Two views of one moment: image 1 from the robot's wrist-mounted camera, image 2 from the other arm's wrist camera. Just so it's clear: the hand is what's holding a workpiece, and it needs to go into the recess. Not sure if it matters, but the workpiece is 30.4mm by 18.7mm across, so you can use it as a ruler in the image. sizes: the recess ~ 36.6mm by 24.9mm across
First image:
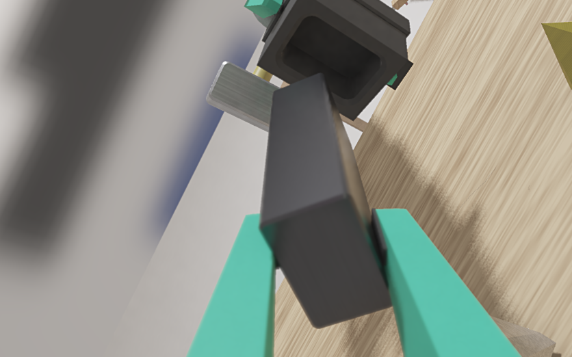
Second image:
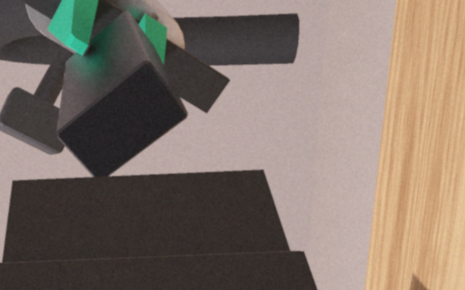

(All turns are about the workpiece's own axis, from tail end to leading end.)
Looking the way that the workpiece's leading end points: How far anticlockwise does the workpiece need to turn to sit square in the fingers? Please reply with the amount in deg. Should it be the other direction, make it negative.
-21
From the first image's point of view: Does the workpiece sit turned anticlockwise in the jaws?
yes
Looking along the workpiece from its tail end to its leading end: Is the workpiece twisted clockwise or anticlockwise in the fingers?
anticlockwise
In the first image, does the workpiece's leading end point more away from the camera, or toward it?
away
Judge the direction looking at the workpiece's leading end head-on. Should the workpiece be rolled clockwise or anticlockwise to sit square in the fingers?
anticlockwise
